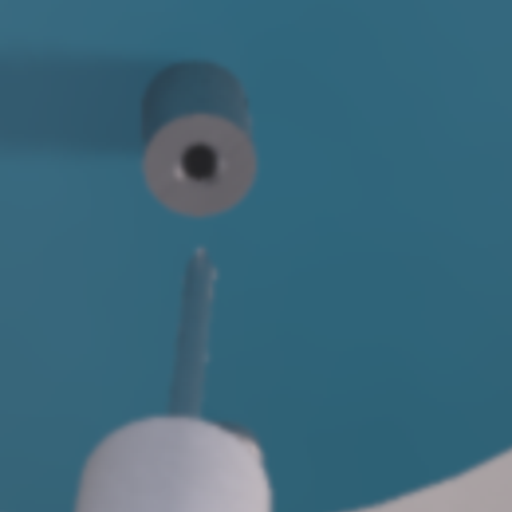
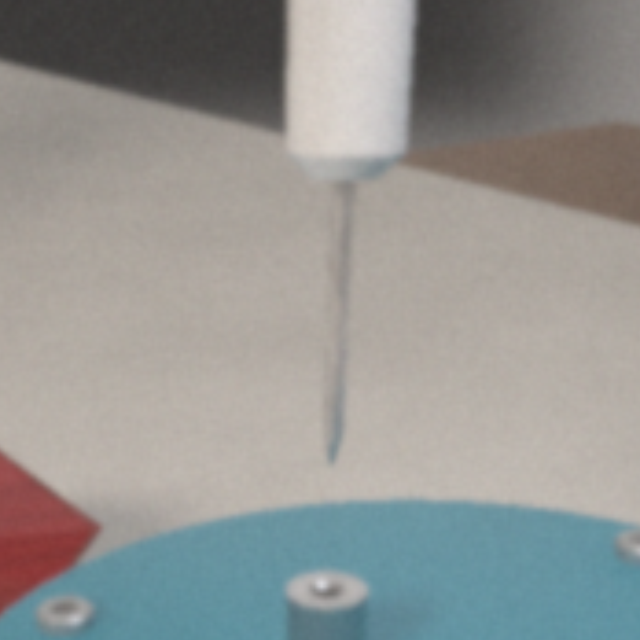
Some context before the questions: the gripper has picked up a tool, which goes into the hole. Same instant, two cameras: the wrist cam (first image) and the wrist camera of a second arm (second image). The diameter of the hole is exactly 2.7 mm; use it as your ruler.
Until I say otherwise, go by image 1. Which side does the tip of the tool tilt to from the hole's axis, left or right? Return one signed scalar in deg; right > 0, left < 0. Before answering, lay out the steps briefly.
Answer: Tip at [202, 249]
20 mm back along its center line: [183, 421]
If it were straight, that would be at [217, 414]
The difference has a component of 34.5 px left
At about 17.85 px/mm, that's 34.5 / 17.85 = 1.9 mm
Its tail end leans asin(1.9 / 20) = 5° that way, so its tip points right
Final answer: 5

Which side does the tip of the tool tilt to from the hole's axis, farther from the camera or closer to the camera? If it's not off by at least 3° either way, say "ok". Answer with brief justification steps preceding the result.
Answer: If it were straight, the tool would be seen about 28° from end-on
It's seen about 29° from end-on
Its tail end leans 29 - 28 = 1° farther from the camera, so its tip points closer to the camera
Final answer: ok

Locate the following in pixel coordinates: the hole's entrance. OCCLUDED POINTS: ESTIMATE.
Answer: [199, 165]

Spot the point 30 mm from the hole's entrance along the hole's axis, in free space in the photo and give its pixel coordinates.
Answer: [221, 389]

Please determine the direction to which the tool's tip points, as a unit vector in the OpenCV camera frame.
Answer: [0.09, -0.42, 0.90]

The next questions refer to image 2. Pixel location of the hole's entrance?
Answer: [327, 589]

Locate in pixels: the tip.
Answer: [331, 465]

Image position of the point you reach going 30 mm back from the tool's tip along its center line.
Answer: [346, 116]

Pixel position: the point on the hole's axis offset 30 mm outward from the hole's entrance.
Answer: [334, 278]

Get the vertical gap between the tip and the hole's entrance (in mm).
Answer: 12.7 mm

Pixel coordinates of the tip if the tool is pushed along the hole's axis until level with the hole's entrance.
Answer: [328, 588]

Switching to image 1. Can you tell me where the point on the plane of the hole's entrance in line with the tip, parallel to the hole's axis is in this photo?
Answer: [194, 165]
